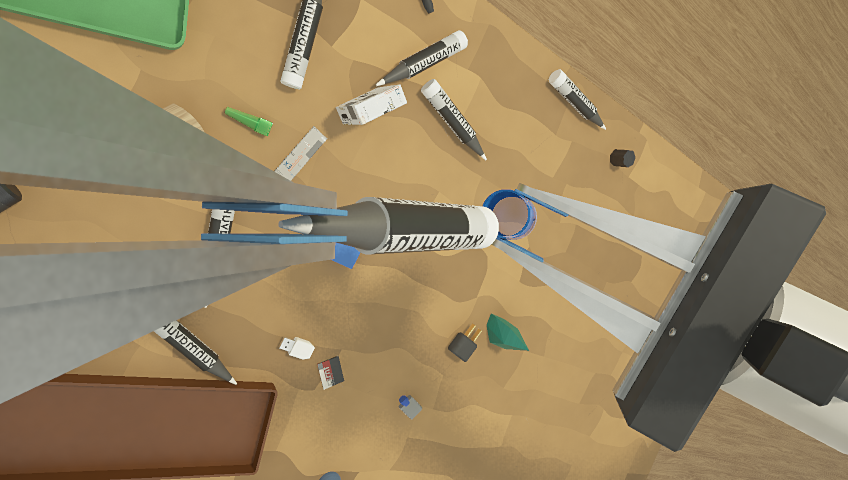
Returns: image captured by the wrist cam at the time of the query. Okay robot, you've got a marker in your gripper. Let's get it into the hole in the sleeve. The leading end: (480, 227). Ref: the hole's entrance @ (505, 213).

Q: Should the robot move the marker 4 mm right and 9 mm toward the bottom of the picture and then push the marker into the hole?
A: Not yet. That move goes the wrong way. Swing the marker's rear end 21.1 deg right, pivoting on its leading end. Shift the marker 4 mm right and 9 mm toward the top of the picture. Then push it straight in.
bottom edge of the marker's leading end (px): (480, 246)
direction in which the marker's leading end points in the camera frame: [0.60, -0.01, 0.80]
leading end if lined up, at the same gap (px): (489, 207)
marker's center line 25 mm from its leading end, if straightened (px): (471, 226)
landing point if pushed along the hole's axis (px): (498, 228)
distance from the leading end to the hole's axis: 10 mm
